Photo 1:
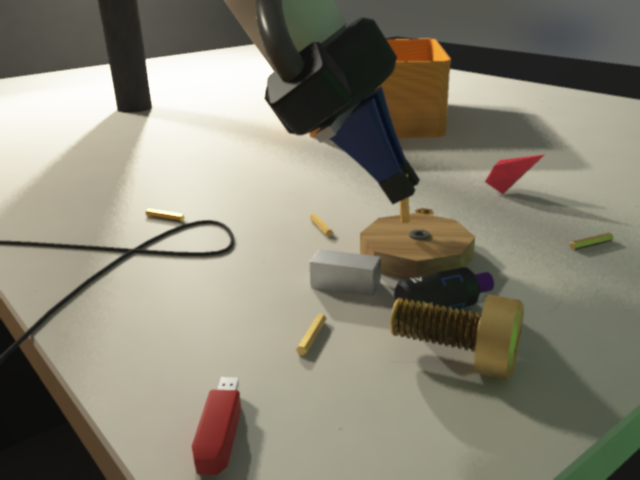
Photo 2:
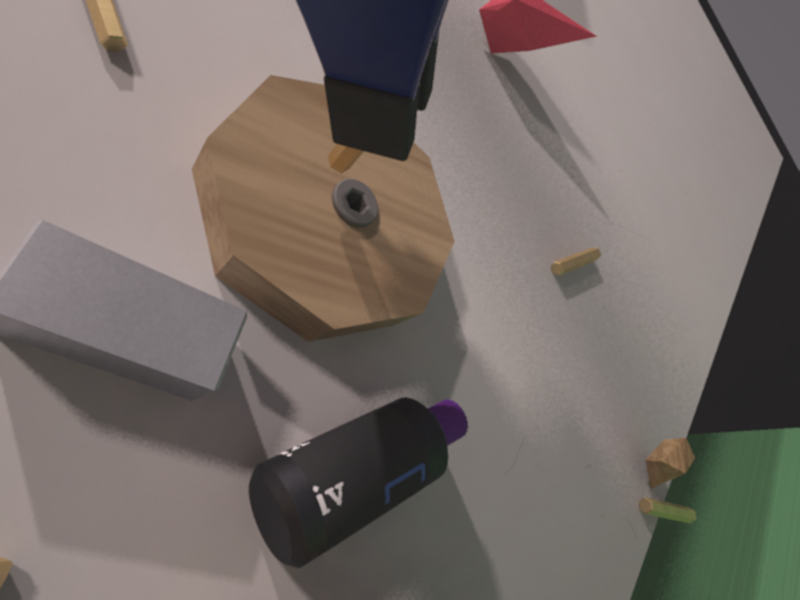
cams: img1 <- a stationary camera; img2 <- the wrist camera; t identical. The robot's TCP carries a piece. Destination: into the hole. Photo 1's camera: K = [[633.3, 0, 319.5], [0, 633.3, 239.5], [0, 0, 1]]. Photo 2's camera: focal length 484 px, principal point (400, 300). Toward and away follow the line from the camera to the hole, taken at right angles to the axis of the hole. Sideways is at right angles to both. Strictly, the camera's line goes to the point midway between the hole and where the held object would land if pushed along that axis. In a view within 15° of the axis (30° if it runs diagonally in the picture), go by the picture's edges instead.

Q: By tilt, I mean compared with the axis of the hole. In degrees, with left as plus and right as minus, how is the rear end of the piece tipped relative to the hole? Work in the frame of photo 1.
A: +4°

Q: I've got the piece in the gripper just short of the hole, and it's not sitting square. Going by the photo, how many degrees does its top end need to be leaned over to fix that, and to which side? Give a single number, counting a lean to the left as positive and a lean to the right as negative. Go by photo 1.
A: -4°

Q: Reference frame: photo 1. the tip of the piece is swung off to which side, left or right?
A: right

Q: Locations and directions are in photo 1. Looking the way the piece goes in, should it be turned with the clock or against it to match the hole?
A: Against it

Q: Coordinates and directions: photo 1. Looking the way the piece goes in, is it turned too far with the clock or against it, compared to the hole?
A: With it

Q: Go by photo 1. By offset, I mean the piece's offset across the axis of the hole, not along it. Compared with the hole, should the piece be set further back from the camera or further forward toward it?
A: Further forward

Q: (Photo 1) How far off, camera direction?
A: 4 mm too far from the camera.

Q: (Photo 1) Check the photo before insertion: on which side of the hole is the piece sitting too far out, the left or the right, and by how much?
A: The left, 10 mm

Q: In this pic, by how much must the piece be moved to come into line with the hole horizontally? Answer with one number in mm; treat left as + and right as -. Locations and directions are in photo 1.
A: -10 mm
